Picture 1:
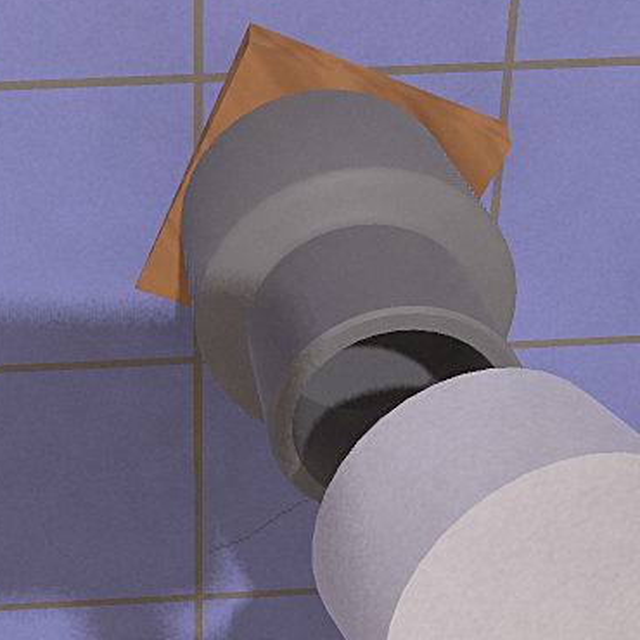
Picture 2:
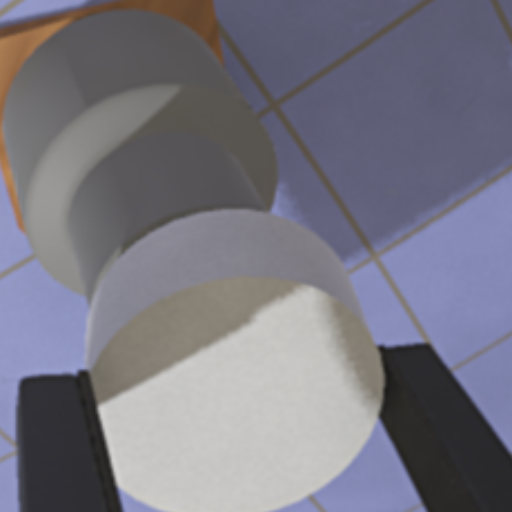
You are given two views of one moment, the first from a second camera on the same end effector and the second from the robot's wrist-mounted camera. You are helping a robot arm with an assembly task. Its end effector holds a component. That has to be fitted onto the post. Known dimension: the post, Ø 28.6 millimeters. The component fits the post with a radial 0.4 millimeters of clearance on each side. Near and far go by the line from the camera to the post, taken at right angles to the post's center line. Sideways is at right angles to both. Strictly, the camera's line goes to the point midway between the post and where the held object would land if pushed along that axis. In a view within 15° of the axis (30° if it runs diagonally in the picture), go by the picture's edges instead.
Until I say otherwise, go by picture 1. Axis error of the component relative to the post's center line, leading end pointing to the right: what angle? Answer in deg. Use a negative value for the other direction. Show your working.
Leading end at (468, 517)
10 mm back along its center line: (525, 580)
If it were straight, that would be at (500, 590)
The difference has a component of 26.9 px to the right
At about 11.09 px/mm, that's 26.9 / 11.09 = 2.4 mm
Its tail end leans asin(2.4 / 10) = 14° that way, so its leading end points to the left
Answer: -14

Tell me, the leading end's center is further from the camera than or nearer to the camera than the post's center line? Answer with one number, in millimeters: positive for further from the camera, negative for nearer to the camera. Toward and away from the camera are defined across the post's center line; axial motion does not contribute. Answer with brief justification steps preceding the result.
Picture 1: leading end at (468, 517), post at (399, 421)
Picture 2: leading end at (222, 331), post at (194, 295)
Let g be the gap along the axis, d the offset away from picture 1's camera, and s the offset to the right in picture 1
s ≈ 2.8 mm
In picture 1 it looks 11.1 mm out along the axis: 0.62 g + 0.78 d - 0.01 s = 11.1
In picture 2 it looks 5.5 mm out along the axis: 0.68 g - 0.44 d - 0.59 s = 5.5
Solving: g = 13.0 mm, d = 3.9 mm
Answer: 3.9

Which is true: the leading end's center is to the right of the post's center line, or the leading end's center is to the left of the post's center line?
Right

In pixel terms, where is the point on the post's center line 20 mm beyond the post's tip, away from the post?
(450, 548)

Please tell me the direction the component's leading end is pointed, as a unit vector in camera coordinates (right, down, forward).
[-0.23, -0.34, 0.91]

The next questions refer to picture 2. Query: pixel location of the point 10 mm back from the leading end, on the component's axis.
(230, 378)

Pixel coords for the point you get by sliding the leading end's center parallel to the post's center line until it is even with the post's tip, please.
(195, 268)

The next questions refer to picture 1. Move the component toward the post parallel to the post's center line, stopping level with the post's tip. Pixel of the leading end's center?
(434, 438)

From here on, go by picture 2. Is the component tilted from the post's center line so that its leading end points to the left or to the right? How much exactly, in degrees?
8 degrees right

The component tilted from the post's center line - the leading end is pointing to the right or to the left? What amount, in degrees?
8 degrees right

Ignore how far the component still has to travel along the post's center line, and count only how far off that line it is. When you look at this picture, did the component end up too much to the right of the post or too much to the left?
right

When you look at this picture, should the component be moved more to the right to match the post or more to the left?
left
